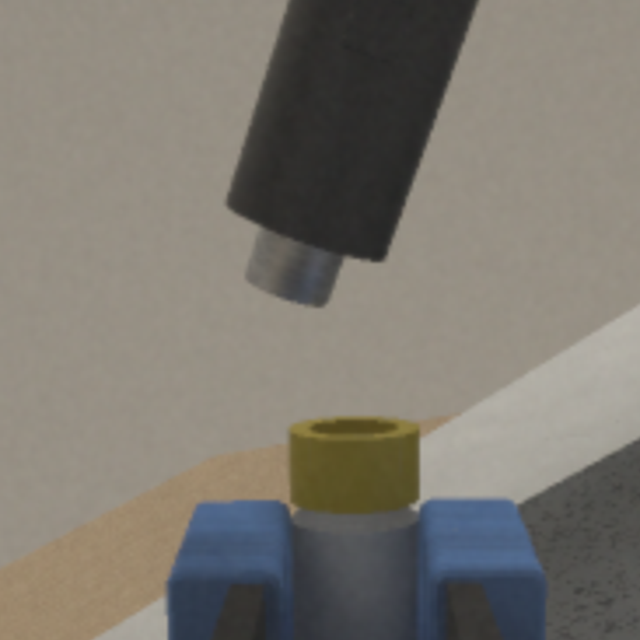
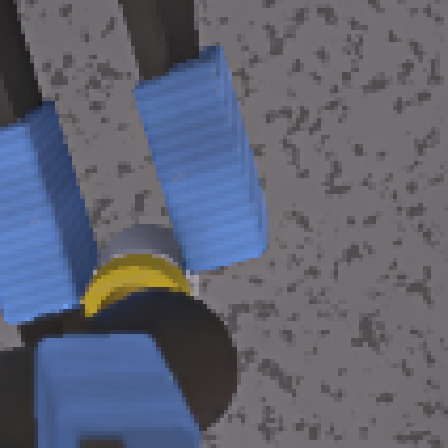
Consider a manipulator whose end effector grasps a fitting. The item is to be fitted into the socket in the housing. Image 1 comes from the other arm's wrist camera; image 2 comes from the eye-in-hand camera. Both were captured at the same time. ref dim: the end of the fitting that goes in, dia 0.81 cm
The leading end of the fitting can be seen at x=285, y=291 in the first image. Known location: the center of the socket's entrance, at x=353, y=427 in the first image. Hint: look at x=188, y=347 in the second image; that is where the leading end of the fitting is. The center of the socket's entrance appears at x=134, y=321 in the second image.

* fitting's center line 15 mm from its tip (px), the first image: x=340, y=129
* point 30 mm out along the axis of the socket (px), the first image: x=350, y=87
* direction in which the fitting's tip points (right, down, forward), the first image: [-0.32, 0.88, 0.35]
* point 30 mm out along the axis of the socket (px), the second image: x=113, y=407
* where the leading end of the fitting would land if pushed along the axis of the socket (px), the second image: x=192, y=315
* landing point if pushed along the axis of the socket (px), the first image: x=288, y=426
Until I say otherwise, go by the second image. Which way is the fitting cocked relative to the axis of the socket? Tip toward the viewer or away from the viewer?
toward
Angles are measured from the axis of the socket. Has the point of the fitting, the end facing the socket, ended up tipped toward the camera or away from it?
Toward the camera
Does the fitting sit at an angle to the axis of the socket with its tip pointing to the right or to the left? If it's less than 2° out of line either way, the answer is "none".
right
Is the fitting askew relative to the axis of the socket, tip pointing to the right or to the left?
right
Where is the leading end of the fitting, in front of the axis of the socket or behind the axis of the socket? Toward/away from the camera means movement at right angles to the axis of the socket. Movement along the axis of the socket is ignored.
in front
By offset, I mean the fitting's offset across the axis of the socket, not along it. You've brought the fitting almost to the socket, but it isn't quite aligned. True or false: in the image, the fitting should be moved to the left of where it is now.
True
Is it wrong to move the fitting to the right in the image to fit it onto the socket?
Yes
